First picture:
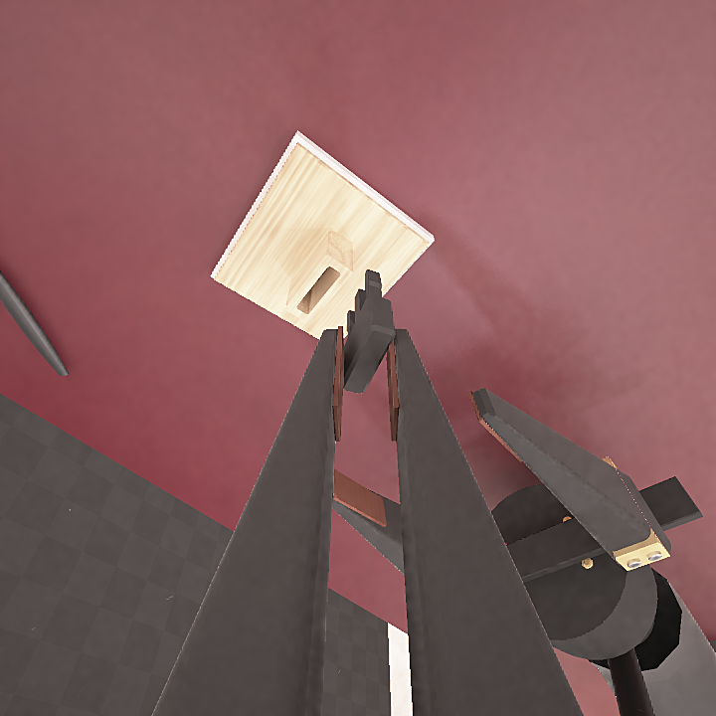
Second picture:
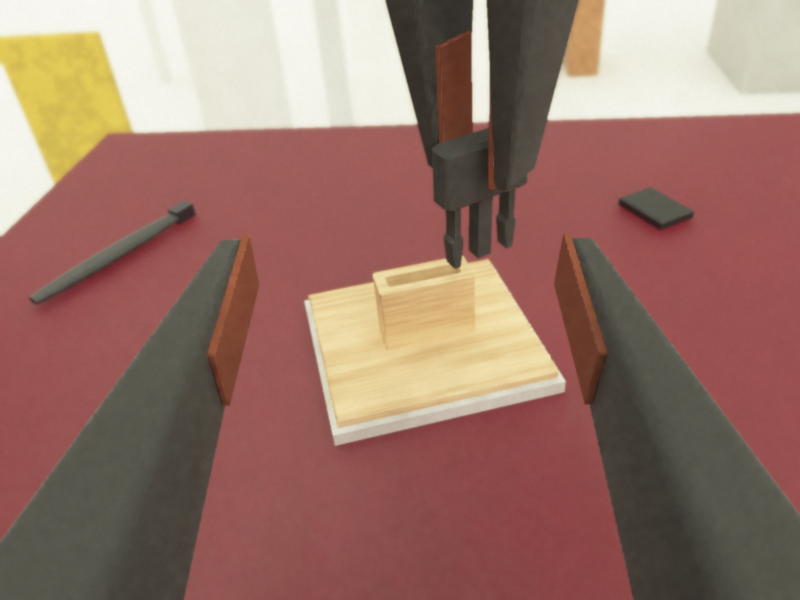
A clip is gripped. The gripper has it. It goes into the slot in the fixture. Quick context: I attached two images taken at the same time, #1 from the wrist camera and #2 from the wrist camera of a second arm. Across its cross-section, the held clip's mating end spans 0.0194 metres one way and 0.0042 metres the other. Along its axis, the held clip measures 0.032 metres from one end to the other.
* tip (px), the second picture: (479, 253)
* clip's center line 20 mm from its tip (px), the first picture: (365, 334)
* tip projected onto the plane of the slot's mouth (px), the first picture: (362, 278)

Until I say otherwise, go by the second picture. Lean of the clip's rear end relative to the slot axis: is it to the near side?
yes

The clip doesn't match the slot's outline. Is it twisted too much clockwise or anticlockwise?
anticlockwise

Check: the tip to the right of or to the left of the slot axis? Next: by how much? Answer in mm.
15 mm right

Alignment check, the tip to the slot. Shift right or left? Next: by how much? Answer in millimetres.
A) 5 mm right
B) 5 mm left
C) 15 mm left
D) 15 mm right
C
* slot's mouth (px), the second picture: (423, 274)
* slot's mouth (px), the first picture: (317, 291)
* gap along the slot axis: 10 mm
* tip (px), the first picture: (362, 294)
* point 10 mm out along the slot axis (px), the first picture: (315, 308)
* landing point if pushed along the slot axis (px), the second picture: (479, 284)
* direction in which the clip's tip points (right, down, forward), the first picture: [-0.03, -0.68, 0.73]

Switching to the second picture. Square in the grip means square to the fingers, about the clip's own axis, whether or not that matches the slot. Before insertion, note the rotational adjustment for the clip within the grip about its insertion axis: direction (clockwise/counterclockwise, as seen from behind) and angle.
Counterclockwise, 22°

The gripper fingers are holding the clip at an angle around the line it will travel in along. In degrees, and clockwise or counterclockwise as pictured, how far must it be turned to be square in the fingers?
22 degrees, counterclockwise

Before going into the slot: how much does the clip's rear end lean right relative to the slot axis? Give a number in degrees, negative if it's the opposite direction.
1

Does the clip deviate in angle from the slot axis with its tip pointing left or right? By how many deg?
1° left
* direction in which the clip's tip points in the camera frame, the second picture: [0.06, 0.77, 0.63]
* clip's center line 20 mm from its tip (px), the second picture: (481, 183)
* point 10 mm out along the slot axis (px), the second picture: (421, 243)

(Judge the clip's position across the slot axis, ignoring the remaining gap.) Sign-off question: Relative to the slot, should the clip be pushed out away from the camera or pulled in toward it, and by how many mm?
Out away from the camera, 5 mm

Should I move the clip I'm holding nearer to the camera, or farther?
I should move it farther.
